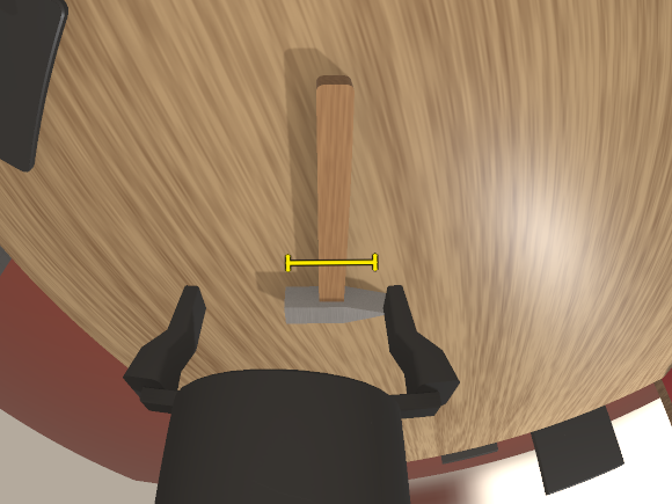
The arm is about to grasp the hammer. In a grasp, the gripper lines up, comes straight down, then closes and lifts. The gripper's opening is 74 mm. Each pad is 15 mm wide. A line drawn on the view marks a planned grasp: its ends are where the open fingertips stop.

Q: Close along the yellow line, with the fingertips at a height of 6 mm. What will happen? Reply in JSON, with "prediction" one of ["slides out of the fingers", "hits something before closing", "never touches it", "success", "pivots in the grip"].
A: {"prediction": "success"}
